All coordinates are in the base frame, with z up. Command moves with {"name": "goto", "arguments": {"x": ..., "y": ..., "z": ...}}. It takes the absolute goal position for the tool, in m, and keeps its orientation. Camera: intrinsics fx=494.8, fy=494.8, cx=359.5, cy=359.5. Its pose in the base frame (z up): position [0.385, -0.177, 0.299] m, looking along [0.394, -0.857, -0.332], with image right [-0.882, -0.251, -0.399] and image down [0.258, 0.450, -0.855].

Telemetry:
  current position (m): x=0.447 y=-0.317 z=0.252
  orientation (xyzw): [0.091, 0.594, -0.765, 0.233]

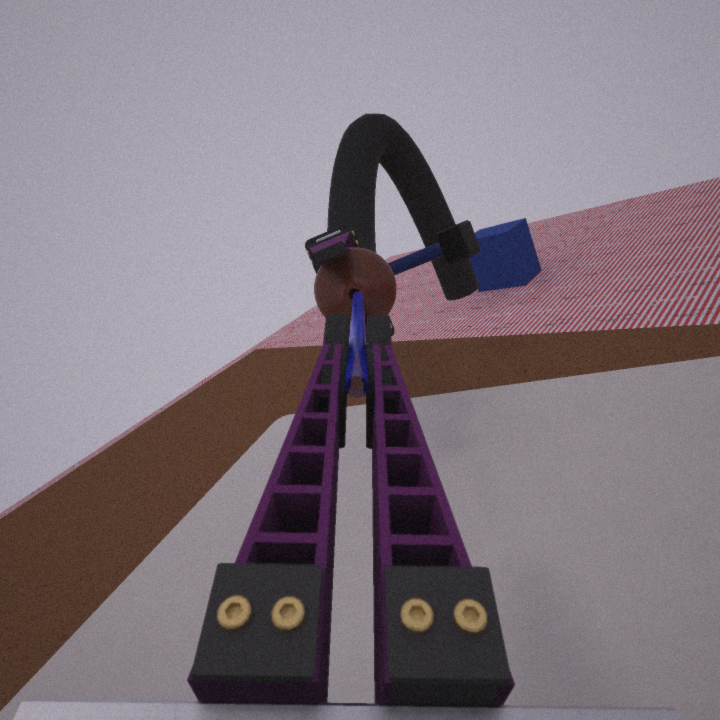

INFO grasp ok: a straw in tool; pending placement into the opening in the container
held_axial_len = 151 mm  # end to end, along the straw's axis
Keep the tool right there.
{"name": "goto", "arguments": {"x": 0.447, "y": -0.317, "z": 0.252}}
